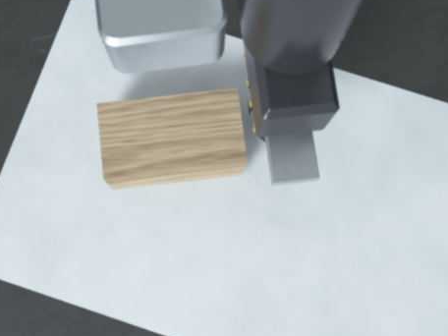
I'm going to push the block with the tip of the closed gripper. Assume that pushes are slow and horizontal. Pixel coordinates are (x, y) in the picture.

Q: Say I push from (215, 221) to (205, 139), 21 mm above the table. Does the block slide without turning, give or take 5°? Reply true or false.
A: false
